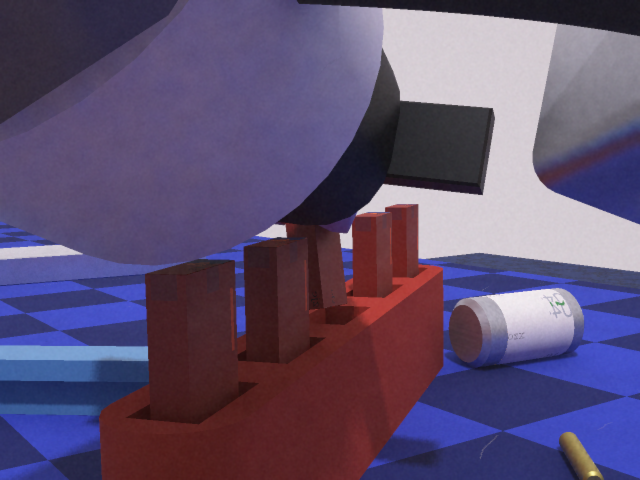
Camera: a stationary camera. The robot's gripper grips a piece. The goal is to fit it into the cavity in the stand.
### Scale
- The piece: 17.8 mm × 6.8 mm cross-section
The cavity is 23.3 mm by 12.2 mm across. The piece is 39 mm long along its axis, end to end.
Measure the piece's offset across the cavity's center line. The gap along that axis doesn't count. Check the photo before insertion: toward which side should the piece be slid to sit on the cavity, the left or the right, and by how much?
The right, 2.8 mm

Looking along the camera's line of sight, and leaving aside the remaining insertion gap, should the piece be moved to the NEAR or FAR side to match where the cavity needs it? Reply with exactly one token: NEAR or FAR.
FAR

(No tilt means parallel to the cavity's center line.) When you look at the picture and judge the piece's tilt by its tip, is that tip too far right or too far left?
The tip is too far right.

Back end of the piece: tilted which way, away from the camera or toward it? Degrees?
Away from the camera, 8.9°

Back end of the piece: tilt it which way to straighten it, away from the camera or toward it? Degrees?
Toward the camera, 8.9°

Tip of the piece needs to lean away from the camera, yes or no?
Yes
